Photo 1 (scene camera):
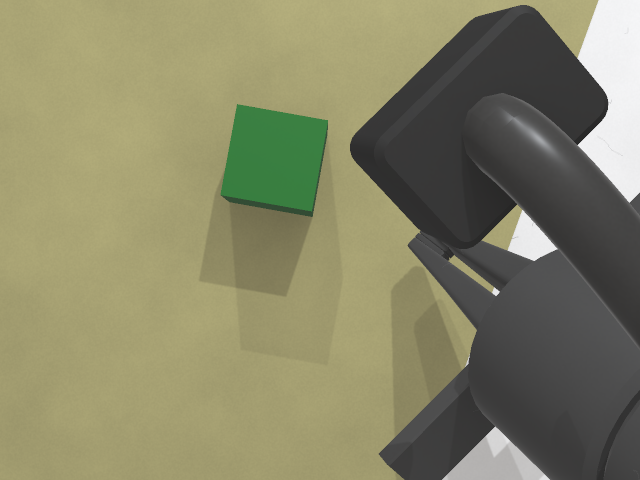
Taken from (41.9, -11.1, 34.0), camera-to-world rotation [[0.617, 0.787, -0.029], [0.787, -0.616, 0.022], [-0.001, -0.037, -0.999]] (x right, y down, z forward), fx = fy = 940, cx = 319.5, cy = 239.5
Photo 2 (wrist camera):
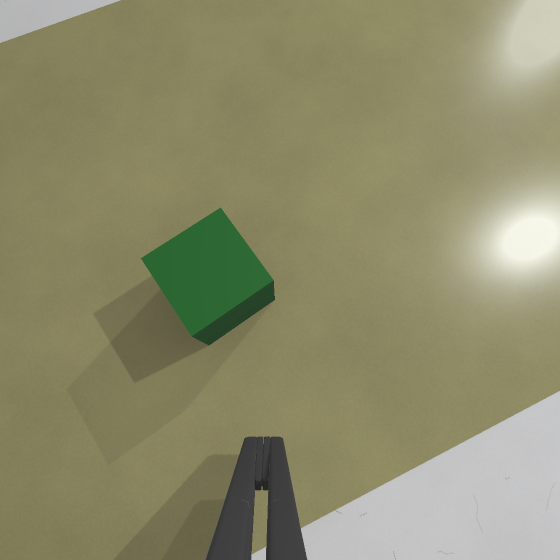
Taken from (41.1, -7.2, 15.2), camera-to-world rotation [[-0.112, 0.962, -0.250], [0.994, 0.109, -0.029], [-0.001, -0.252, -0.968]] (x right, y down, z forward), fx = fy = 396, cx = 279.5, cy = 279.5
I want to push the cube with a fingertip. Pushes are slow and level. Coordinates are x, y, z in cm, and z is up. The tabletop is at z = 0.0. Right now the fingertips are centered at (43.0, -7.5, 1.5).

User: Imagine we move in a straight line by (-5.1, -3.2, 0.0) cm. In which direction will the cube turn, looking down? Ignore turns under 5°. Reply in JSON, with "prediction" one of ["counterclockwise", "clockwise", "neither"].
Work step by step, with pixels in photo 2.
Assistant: The push goes from (263, 441) to (193, 279).
In photo 2, it goes mostly up.
The center of mass is at (214, 281).
The push's line passes left of the center of mass.
Pushing up, left of the center of mass, turns it clockwise.
Answer: {"prediction": "clockwise"}
